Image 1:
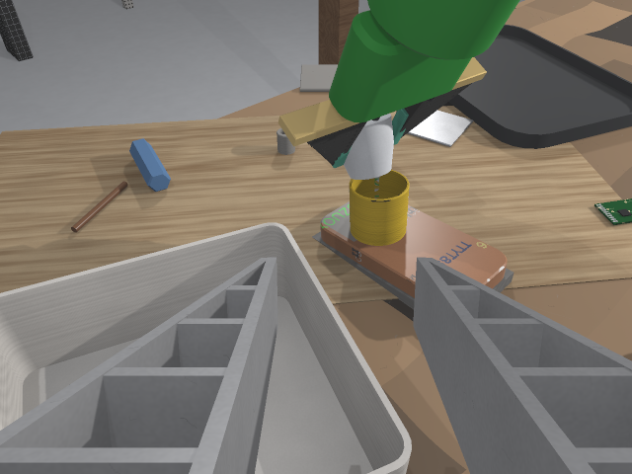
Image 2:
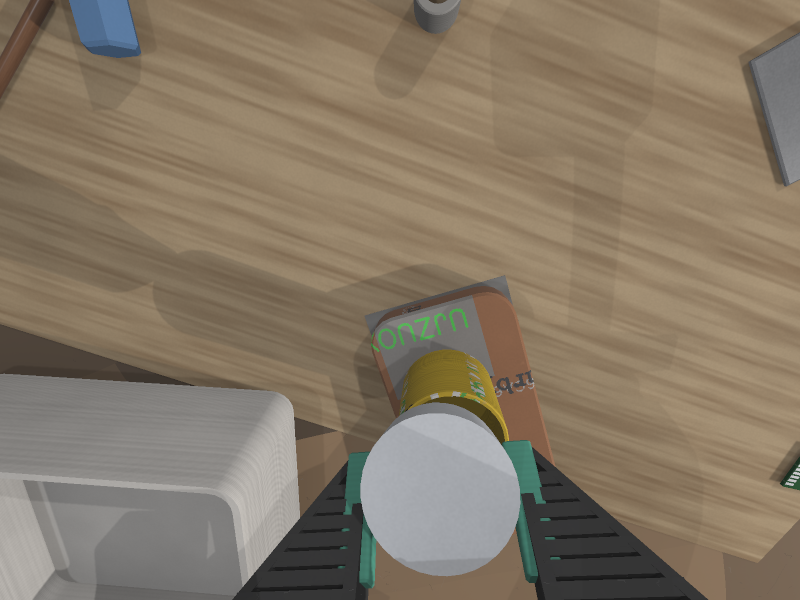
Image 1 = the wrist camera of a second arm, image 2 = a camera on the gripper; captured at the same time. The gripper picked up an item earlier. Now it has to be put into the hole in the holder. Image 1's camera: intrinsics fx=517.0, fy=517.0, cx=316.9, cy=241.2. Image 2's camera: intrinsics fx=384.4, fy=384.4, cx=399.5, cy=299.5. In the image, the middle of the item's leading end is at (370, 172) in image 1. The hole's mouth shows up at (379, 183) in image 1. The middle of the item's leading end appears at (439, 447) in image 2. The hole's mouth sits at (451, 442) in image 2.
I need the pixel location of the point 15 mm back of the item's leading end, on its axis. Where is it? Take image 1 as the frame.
(365, 146)
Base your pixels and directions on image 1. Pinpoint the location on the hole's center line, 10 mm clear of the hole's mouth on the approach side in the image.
(379, 168)
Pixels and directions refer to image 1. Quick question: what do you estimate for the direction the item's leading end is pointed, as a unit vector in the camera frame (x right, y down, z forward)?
[0.22, 0.90, 0.38]
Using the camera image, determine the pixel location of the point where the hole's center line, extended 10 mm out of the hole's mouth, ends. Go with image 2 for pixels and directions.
(453, 465)
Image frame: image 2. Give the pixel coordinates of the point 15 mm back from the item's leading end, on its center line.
(439, 466)
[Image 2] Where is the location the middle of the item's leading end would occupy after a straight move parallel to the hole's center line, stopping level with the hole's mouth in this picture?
(439, 433)
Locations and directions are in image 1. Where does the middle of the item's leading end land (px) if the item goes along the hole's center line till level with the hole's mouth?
(370, 182)
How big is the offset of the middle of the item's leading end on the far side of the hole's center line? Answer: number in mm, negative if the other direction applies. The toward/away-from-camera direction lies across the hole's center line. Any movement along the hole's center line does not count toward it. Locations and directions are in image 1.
0.8
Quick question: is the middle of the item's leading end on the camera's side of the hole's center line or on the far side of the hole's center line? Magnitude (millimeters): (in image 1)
0.8 mm to the far side
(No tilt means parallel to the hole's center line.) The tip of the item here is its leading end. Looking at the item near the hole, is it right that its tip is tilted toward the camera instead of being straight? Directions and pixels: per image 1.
Yes
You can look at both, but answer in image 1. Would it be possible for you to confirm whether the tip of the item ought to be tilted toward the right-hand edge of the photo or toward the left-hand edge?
It ought to be tilted toward the left-hand edge.
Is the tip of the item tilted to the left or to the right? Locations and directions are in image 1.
The tip is tilted to the right.
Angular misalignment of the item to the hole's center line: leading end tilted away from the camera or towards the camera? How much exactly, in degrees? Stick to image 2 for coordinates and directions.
18.2° away
